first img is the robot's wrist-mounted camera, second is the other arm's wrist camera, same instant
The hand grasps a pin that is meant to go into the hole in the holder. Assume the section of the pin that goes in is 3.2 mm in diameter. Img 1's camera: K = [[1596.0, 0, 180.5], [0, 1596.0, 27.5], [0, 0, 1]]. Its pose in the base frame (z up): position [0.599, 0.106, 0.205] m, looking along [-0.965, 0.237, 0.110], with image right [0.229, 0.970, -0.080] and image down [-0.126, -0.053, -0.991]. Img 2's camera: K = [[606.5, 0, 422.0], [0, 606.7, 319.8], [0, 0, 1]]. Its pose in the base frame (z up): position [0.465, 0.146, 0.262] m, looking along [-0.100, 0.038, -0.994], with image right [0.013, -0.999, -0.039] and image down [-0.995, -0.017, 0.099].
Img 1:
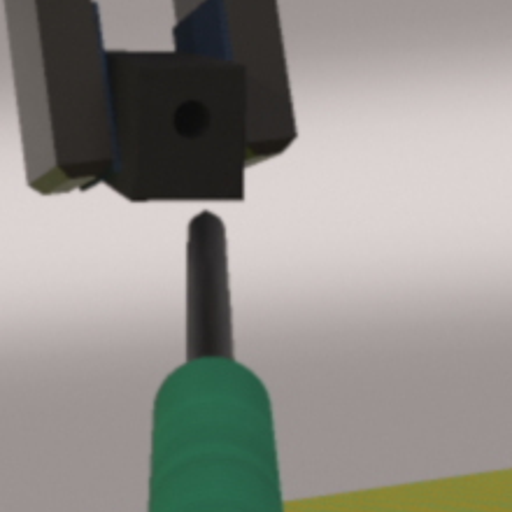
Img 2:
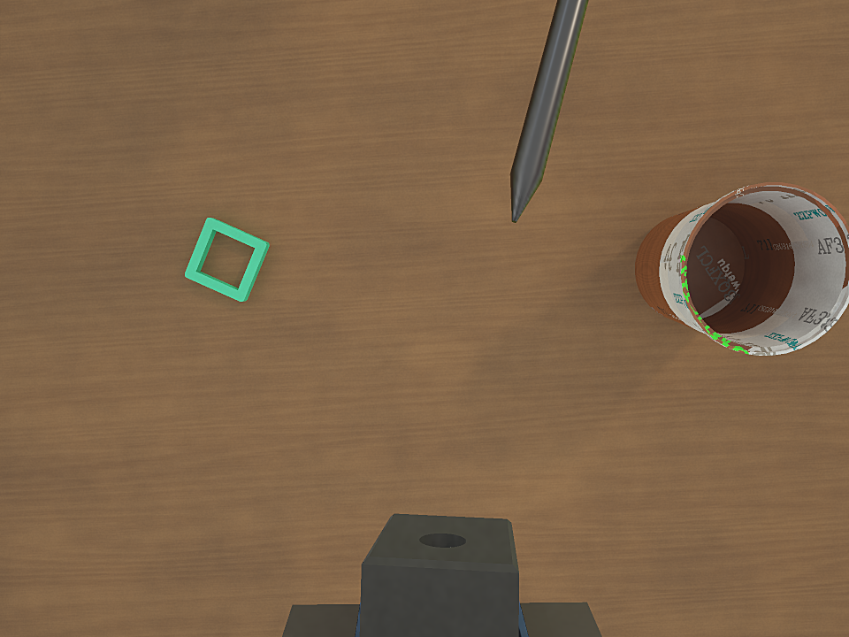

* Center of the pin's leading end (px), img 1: (205, 212)
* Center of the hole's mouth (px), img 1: (192, 119)
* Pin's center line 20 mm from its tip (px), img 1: (208, 301)
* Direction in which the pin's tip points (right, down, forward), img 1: [0.00, -0.20, 0.98]
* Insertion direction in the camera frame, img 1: [-0.24, -0.04, 0.97]
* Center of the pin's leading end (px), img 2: (514, 221)
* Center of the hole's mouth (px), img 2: (442, 540)
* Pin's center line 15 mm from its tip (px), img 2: (550, 85)
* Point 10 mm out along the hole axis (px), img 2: (444, 421)
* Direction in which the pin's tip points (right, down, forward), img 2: [-0.27, 0.94, -0.21]
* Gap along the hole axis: 28.5 mm
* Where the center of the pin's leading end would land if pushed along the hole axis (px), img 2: (511, 527)
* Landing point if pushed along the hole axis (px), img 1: (134, 170)
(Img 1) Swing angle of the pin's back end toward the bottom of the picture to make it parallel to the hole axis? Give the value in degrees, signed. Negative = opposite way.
-10
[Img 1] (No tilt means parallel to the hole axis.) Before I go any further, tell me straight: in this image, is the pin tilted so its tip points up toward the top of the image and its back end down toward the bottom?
Yes
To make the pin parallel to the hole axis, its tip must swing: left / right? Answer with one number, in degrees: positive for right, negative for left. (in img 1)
-14
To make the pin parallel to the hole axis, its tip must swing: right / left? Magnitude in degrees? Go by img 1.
14° left
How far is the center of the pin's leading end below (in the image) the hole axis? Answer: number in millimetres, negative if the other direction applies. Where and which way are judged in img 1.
5.0
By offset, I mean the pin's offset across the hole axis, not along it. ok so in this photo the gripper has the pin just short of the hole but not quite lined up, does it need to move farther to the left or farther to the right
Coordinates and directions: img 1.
farther to the right
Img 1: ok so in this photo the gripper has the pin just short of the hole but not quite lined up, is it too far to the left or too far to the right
too far to the left
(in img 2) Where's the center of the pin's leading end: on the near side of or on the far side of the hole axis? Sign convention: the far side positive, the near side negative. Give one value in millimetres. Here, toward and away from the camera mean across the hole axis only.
5.1
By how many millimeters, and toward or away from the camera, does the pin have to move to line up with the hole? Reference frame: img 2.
5.1 mm toward the camera.
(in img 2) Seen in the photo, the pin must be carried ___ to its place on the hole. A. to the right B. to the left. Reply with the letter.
B
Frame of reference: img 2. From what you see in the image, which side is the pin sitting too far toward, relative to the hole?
The right
